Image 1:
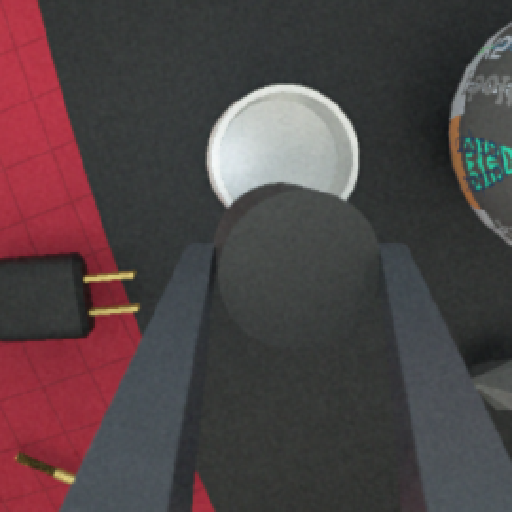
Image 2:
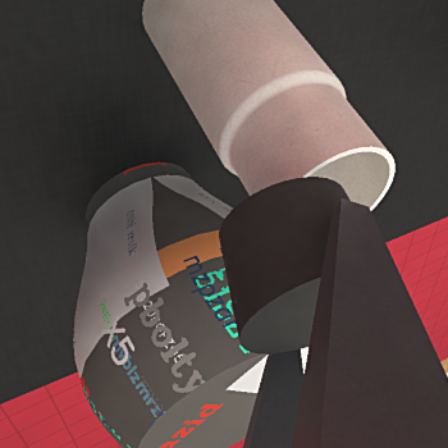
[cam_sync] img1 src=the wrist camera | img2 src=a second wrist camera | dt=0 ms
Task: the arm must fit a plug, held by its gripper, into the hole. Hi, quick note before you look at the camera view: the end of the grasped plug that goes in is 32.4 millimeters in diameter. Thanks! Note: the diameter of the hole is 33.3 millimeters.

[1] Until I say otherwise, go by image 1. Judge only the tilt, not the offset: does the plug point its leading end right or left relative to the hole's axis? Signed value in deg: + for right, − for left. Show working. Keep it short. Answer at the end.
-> Leading end at (278, 245)
20 mm back along its center line: (297, 267)
If it were straight, that would be at (286, 256)
The difference has a component of 11.8 px right
At about 4.78 px/mm, that's 11.8 / 4.78 = 2.5 mm
Its back end leans asin(2.5 / 20) = 7° that way, so its leading end points left
So: -7
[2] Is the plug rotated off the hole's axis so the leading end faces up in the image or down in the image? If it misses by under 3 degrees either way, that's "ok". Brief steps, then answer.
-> Leading end at (278, 245)
20 mm back along its center line: (297, 267)
If it were straight, that would be at (286, 256)
The difference has a component of 10.7 px down in the image
At about 4.68 px/mm, that's 10.7 / 4.68 = 2.3 mm
Its back end leans asin(2.3 / 20) = 7° that way, so its leading end points up in the image
So: Up
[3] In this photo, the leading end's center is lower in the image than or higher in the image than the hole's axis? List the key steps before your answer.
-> Leading end at (278, 245), hole at (286, 158)
Gap along the axis ≈ 5.6 mm
Pushed straight in, it lands at (276, 242)
Its miss has a component of 83.9 px down in the image
Scale that way ≈ 4.04 px/mm
Offset = 83.9 / 4.04 = 20.8 mm
So: Lower
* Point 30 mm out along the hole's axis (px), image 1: (300, 157)
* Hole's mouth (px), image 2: (335, 199)
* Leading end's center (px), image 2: (284, 218)
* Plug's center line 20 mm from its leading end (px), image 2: (313, 297)
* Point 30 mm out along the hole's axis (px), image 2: (402, 295)
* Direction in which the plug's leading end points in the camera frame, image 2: [-0.34, -0.72, 0.61]
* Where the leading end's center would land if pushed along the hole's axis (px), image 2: (272, 200)
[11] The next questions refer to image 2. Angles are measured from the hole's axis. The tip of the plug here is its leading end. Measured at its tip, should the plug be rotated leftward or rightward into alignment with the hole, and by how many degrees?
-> Leftward, 10°
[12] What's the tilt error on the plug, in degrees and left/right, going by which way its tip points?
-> 10° right
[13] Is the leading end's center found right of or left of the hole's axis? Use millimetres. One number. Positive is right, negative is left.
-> -12.8
